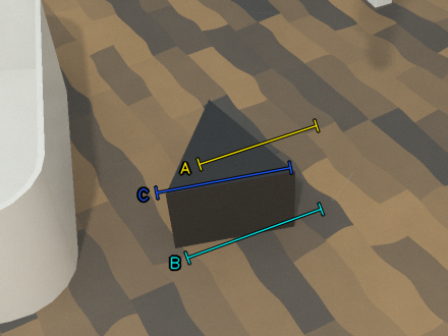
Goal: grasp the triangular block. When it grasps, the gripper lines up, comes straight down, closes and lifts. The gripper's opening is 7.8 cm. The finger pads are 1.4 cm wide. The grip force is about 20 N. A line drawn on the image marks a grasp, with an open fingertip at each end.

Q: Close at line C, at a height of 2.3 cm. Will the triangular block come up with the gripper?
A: Yes
